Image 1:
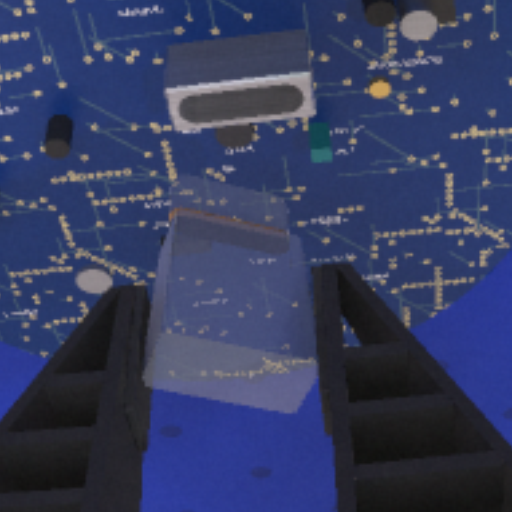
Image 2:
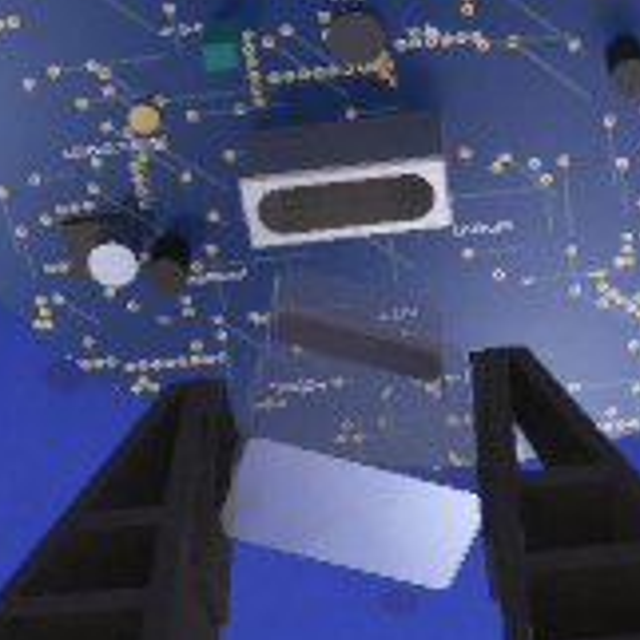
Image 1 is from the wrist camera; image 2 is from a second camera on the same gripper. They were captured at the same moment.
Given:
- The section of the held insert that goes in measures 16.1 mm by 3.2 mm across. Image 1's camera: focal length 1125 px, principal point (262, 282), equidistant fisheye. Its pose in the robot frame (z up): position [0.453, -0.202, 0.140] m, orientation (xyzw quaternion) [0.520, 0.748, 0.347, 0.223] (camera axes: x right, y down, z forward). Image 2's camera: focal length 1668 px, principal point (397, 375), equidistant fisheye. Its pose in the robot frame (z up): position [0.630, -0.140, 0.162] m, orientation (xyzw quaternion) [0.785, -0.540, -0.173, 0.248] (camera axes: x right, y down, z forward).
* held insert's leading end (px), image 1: (229, 193)
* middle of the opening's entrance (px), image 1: (240, 104)
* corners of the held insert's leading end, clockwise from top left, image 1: (178, 172), (286, 197), (278, 213), (172, 188)
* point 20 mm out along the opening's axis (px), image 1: (242, 200)
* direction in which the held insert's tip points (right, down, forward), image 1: [-0.03, -0.74, 0.68]
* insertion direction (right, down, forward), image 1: [-0.03, -0.75, 0.66]
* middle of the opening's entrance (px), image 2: (346, 204)
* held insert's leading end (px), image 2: (359, 297)
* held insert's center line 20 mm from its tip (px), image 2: (354, 432)
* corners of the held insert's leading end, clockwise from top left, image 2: (286, 262), (441, 306), (430, 332), (276, 289)
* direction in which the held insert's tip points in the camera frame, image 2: [0.00, -0.59, 0.80]
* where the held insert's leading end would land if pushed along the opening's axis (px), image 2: (363, 201)
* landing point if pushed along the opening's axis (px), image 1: (228, 106)
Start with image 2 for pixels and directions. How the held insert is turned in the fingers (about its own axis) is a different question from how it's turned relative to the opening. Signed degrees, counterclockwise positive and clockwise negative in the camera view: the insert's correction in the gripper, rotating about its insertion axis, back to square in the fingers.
26°
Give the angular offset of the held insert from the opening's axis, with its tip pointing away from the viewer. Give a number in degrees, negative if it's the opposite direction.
-1
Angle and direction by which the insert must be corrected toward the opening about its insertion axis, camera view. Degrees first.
26° counterclockwise
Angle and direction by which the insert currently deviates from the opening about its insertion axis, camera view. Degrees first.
26° clockwise
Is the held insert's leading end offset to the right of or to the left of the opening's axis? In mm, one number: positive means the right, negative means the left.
+2
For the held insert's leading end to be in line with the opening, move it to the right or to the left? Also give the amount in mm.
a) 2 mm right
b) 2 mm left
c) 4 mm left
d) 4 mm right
b
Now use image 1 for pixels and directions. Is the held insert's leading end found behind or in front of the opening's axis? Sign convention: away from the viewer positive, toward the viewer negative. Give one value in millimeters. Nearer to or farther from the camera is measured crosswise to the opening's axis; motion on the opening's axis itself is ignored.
0
